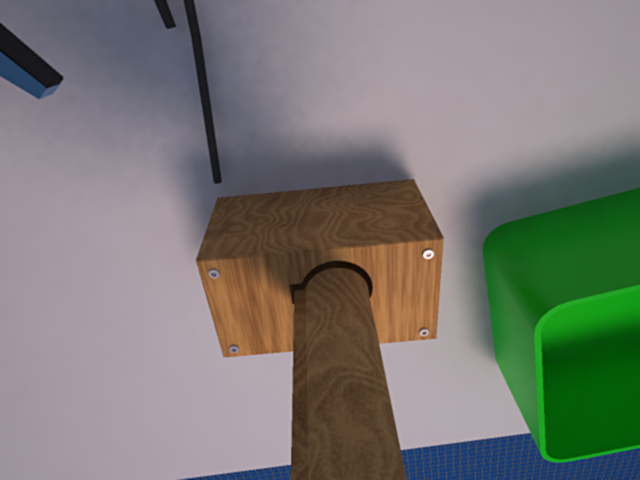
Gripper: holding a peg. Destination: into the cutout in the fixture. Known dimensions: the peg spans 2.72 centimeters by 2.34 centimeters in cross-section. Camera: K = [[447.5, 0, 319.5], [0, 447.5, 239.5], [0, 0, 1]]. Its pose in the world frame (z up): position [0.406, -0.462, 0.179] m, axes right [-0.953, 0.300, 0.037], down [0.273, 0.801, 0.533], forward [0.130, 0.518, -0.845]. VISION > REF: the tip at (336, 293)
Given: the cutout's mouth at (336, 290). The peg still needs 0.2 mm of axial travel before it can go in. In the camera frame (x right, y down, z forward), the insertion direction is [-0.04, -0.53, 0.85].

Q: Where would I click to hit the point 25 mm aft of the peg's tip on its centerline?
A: (341, 342)
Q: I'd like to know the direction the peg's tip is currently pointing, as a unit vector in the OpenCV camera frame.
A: [-0.04, -0.53, 0.85]
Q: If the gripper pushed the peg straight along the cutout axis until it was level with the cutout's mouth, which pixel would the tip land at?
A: (336, 293)
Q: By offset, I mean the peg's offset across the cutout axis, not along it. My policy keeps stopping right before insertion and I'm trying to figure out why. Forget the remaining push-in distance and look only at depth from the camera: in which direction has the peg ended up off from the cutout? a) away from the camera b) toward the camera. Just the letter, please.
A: a
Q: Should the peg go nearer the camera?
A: Yes
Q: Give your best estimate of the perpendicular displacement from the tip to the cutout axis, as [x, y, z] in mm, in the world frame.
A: [-0.5, -1.3, 0.0]
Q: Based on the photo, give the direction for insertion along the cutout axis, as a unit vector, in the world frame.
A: [0.00, 0.00, -1.00]
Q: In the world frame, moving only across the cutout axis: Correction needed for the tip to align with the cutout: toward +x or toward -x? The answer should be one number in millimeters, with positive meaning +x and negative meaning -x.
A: -0.5
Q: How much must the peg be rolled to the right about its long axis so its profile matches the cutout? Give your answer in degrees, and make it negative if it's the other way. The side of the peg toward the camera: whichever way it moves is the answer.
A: 0
